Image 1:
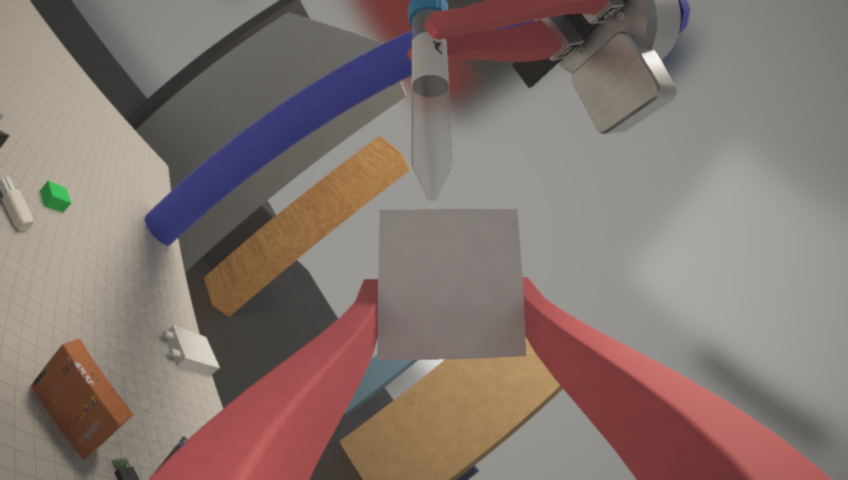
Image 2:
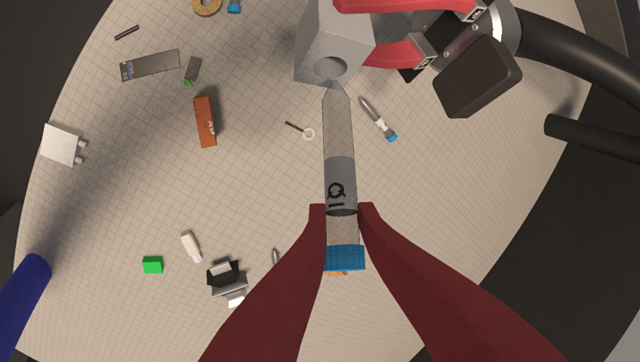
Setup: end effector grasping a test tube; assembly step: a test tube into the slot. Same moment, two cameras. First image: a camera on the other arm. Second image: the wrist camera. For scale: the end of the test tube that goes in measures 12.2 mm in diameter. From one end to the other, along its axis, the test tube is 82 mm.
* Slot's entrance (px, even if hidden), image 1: (436, 223)
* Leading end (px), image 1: (432, 198)
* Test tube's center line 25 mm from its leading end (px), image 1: (431, 124)
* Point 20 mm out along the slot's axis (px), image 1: (434, 161)
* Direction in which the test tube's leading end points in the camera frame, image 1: [0.01, 0.96, -0.28]
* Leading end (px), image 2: (334, 81)
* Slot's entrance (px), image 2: (330, 67)
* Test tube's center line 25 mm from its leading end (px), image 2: (337, 128)
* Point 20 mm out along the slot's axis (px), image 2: (332, 102)
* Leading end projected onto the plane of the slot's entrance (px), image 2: (333, 70)
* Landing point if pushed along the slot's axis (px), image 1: (433, 221)
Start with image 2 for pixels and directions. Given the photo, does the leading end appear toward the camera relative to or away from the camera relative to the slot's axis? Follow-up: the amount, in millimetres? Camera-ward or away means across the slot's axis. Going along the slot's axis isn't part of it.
2 mm away
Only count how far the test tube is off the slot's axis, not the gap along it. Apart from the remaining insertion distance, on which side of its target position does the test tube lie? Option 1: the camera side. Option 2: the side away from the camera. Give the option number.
2
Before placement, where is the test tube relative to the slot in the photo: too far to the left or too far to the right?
It's too far to the right.
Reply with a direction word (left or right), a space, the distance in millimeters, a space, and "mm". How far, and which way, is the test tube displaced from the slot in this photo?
right 2 mm
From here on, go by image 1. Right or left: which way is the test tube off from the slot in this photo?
It's off to the left.
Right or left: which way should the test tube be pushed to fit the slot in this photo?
It should be pushed to the right.
